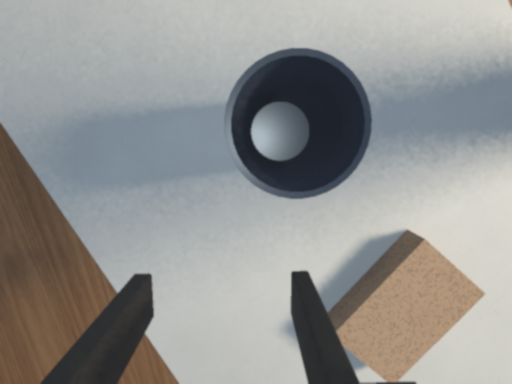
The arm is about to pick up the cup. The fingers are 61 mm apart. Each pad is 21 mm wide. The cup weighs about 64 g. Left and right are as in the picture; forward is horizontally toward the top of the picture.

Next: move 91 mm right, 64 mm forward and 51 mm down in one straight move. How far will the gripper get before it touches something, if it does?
About 67 mm
